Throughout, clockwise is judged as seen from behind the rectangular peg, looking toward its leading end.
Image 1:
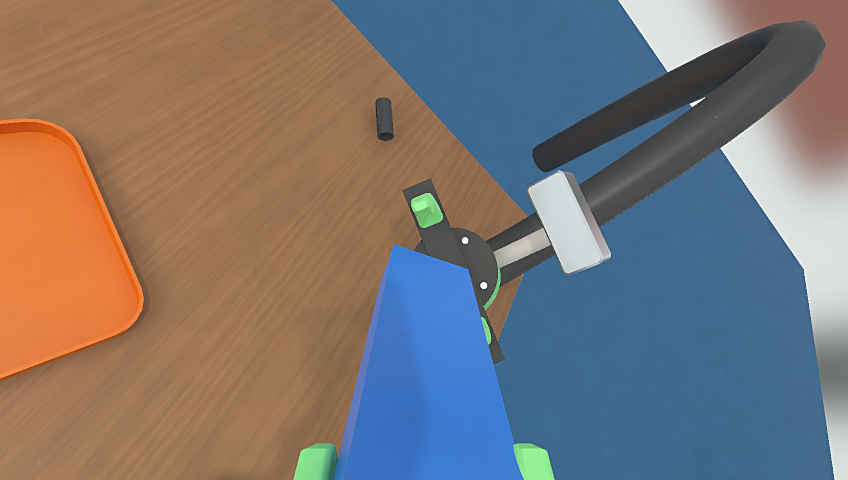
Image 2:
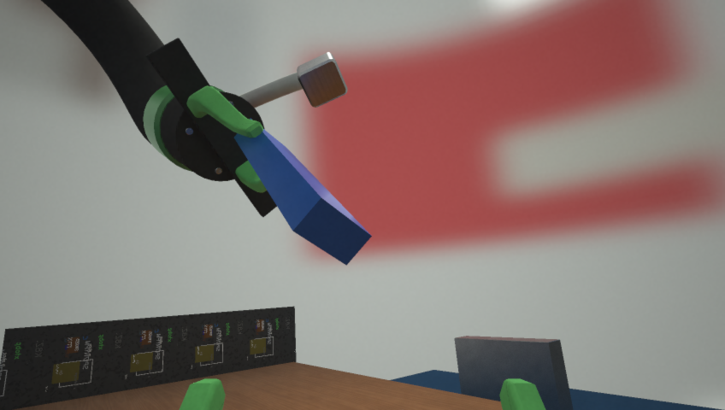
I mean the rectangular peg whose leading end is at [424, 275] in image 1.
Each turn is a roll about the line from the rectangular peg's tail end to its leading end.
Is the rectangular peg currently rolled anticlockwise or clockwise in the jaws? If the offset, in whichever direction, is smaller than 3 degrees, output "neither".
clockwise
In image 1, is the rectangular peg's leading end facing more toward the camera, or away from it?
away
